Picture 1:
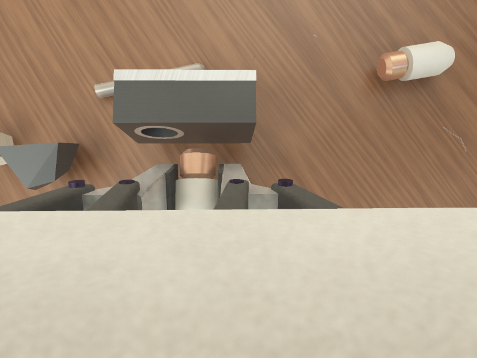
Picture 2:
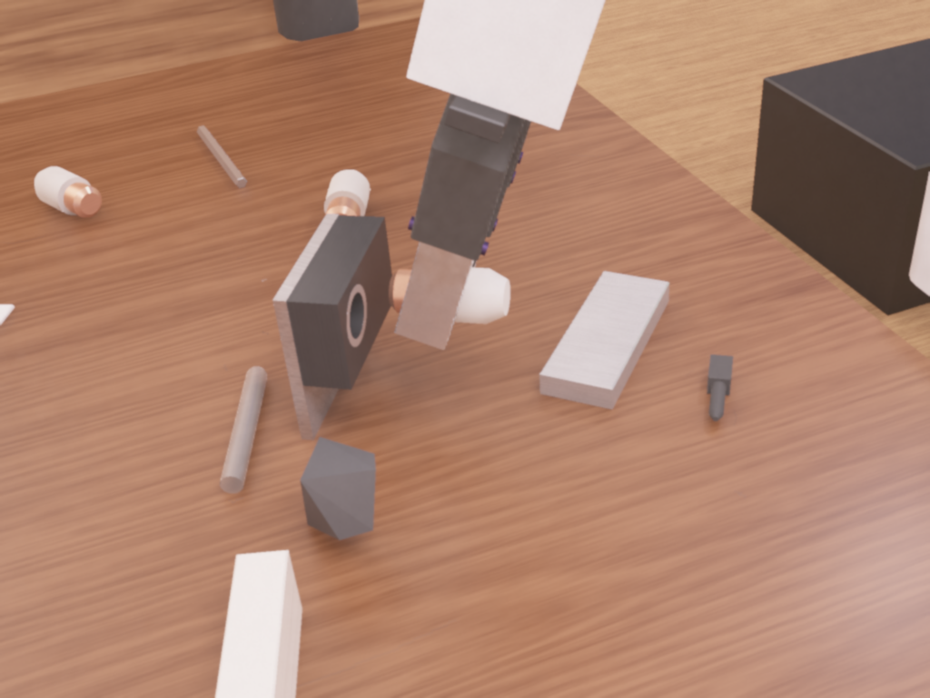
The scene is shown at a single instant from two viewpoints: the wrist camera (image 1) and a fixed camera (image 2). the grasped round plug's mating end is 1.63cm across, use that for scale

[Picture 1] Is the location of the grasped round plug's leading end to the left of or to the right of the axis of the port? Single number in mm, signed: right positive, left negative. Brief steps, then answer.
Leading end at (198,150), port at (159,132)
Gap along the axis ≈ 8.6 mm
Pushed straight in, it lands at (198,132)
Its miss has a component of 38.6 px right
Scale that way ≈ 2.19 px/mm
Offset = 38.6 / 2.19 = 17.6 mm
Final answer: 17.6
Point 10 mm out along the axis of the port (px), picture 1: (159,153)
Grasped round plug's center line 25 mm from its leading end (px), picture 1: (197,205)
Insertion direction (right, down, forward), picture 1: [-0.01, -0.99, 0.12]
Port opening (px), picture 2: (356,315)
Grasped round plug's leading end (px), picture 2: (393,290)
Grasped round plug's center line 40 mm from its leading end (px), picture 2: (500,297)
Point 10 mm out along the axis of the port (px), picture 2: (383,317)
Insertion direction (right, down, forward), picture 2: [-0.97, -0.07, 0.22]
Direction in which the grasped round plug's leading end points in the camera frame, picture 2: [-0.97, -0.07, 0.22]
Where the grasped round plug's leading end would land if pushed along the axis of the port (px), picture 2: (370,289)
